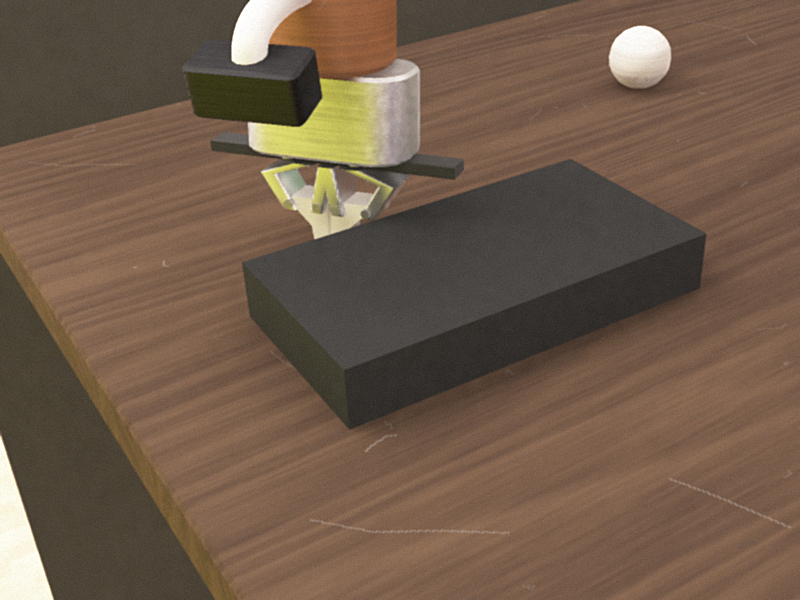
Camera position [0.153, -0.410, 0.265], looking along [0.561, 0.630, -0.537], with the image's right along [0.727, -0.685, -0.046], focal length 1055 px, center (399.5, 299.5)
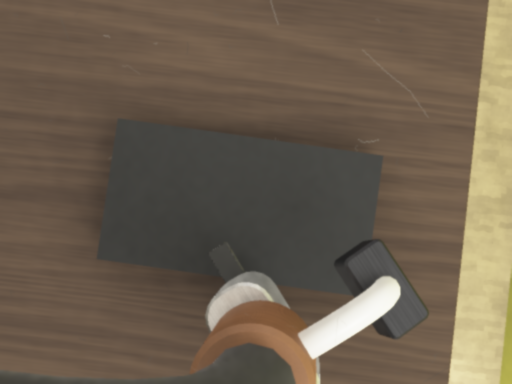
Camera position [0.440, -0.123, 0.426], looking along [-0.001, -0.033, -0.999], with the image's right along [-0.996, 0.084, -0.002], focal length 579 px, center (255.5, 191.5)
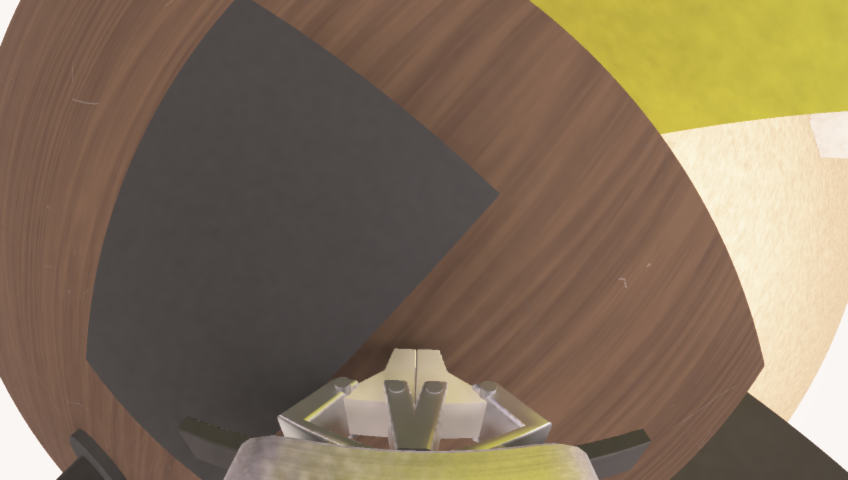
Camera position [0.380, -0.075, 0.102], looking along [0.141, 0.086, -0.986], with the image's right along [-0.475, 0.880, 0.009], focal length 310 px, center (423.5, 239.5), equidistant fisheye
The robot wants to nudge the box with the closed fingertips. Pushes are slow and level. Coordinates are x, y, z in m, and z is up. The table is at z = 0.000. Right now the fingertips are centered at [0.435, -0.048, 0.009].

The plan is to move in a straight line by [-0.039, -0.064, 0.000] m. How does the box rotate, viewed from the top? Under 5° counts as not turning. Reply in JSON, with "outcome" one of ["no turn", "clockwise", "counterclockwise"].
{"outcome": "counterclockwise"}

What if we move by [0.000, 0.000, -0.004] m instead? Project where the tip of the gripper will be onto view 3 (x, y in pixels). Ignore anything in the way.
[416, 361]

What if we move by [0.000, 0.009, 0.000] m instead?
[438, 377]

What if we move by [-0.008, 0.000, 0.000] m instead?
[426, 351]

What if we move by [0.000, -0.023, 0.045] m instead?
[317, 431]
